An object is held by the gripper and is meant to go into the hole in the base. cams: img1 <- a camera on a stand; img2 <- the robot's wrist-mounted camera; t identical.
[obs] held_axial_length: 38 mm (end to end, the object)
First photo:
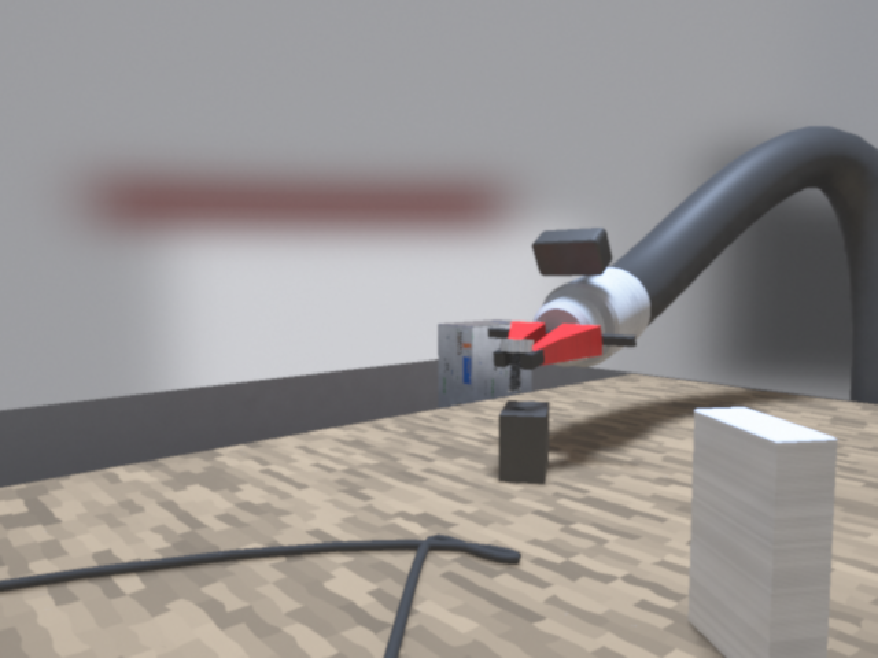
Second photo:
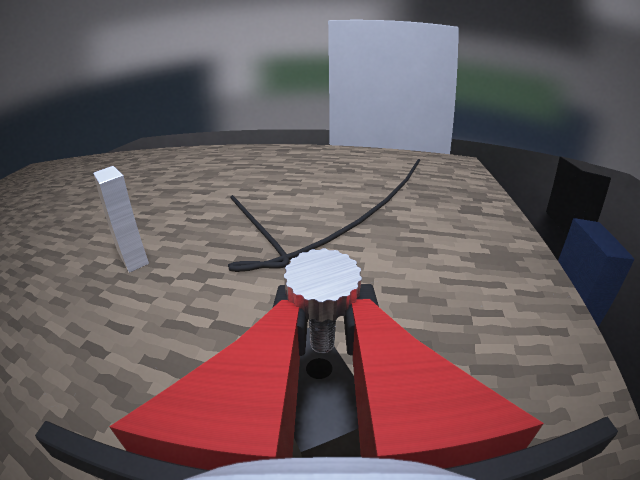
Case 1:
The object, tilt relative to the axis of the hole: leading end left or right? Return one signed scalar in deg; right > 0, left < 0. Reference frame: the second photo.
-1
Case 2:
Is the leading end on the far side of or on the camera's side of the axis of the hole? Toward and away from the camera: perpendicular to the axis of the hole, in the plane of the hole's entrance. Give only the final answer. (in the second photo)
far side
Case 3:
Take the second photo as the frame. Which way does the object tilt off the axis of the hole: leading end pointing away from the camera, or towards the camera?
away
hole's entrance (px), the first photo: [518, 408]
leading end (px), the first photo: [514, 391]
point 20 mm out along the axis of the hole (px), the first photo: [518, 381]
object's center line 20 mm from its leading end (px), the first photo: [515, 364]
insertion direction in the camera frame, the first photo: [0.00, 1.00, 0.09]
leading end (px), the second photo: [322, 343]
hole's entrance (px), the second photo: [319, 368]
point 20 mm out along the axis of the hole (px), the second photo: [318, 337]
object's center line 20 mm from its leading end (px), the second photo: [322, 311]
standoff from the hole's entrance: 13 mm
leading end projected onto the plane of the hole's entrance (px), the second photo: [322, 363]
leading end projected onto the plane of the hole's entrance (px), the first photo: [514, 409]
